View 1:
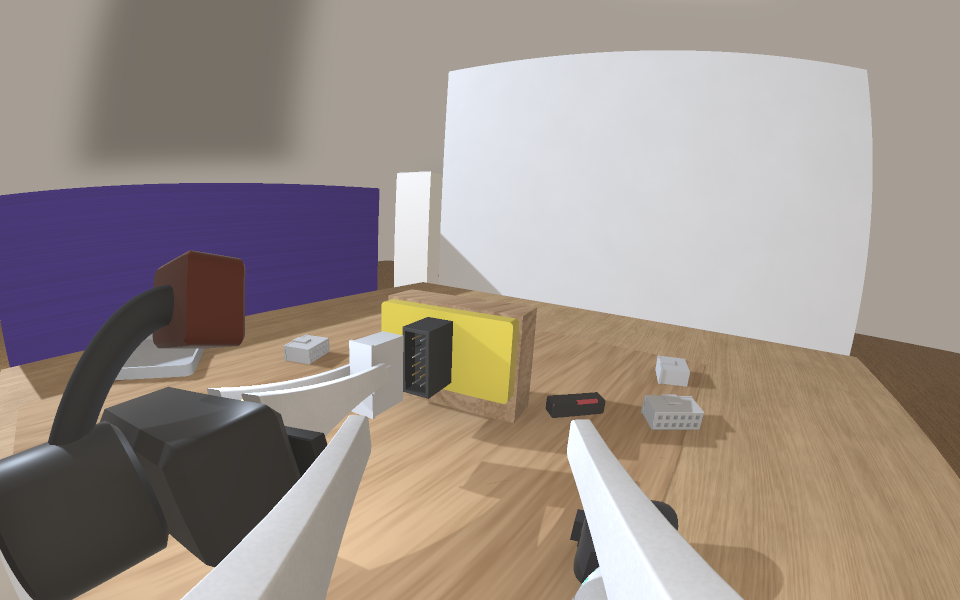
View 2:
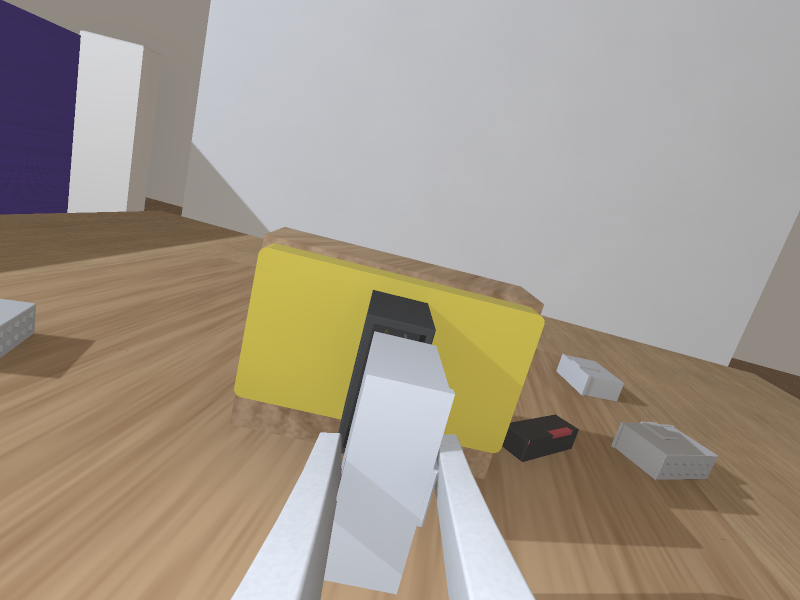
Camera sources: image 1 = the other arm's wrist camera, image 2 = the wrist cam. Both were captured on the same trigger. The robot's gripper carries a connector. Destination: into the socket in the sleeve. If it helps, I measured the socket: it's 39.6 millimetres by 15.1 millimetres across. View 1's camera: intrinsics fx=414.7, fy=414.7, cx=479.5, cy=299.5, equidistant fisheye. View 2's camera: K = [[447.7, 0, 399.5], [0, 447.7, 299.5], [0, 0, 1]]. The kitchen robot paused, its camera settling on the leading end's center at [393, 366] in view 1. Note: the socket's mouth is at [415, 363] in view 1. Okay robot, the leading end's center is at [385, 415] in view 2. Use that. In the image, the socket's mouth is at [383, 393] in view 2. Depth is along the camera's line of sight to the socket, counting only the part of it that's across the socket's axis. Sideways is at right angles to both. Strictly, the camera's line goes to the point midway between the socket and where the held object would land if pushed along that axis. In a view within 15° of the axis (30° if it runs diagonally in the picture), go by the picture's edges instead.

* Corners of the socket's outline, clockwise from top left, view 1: [404, 330], [425, 335], [425, 395], [405, 389]
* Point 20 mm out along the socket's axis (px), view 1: [396, 373]
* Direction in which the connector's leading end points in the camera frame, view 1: [0.42, -0.13, 0.90]
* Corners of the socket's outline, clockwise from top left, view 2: [373, 323], [426, 336], [391, 457], [342, 447]
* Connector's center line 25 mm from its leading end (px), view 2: [383, 478]
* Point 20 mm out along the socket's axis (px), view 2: [381, 429]
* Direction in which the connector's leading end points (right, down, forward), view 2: [-0.01, -0.21, 0.98]
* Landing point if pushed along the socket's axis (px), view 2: [386, 375]
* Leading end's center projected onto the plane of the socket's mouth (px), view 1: [414, 355]

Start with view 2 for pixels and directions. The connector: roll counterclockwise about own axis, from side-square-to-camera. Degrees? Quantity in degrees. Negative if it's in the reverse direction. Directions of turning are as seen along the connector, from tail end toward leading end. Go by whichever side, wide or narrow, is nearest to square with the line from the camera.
-11.6

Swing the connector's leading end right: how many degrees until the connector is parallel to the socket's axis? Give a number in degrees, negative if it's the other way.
0.0

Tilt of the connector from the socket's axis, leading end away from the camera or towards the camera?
Away

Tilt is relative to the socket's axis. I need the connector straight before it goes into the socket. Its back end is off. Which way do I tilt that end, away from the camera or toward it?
Away from the camera.

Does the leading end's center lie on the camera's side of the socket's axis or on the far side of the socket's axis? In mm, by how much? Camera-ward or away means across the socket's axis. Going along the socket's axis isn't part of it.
Camera's side, 5.4 mm

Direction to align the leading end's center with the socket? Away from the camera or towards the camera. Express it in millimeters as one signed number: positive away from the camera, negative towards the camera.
5.4

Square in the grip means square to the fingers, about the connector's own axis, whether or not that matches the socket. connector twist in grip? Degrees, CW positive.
+12.5°

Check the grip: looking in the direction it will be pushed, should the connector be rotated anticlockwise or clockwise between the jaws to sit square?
It should be rotated anticlockwise between the jaws.
